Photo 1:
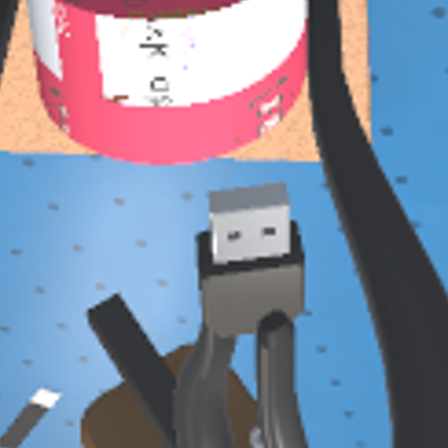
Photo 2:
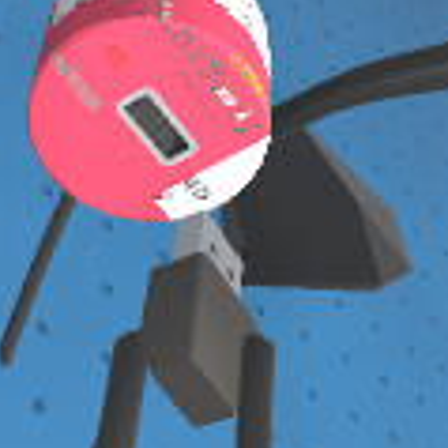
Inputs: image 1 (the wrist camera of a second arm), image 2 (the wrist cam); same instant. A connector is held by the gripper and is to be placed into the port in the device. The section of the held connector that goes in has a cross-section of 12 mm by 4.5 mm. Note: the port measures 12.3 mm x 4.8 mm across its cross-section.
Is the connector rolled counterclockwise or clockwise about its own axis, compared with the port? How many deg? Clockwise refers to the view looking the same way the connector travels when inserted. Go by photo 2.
5° clockwise
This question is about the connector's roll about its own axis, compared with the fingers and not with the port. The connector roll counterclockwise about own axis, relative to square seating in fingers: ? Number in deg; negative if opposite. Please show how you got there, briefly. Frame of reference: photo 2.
Across its tip, its midline runs from (198, 245) to (224, 236)
Square in the fingers, that would run from (196, 240) to (226, 241)
So it's rolled about 26° counterclockwise
Answer: 26
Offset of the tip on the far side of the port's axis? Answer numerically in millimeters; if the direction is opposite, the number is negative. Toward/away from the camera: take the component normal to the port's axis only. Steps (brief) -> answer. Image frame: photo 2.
Photo 2: tip at (211, 240), port at (157, 127)
Photo 1: tip at (248, 197), port at (177, 74)
Let g be the gap along the axis, d the offset away from photo 2's camera, and s the offset to the right in photo 2
s ≈ 9.4 mm
In photo 2 it looks 15.8 mm out along the axis: 0.56 g + 0.83 d - 0.04 s = 15.8
In photo 1 it looks 19.1 mm out along the axis: 0.74 g - 0.38 d + 0.55 s = 19.1
Solving: g = 21.4 mm, d = 5.0 mm
Answer: 5.0
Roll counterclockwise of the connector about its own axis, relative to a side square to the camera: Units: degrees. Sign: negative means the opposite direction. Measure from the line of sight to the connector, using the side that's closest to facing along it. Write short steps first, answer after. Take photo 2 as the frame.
Across its tip, its midline runs from (198, 245) to (224, 236)
Square to the camera, that would run from (196, 239) to (226, 242)
So it's rolled about 33° counterclockwise
Answer: 33
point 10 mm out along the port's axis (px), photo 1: (181, 125)
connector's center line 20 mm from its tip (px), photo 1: (250, 278)
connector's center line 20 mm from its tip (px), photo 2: (200, 338)
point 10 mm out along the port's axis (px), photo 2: (153, 164)
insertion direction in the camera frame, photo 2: [0.00, -0.61, 0.80]
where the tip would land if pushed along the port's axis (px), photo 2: (214, 157)
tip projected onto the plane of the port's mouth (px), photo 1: (246, 92)
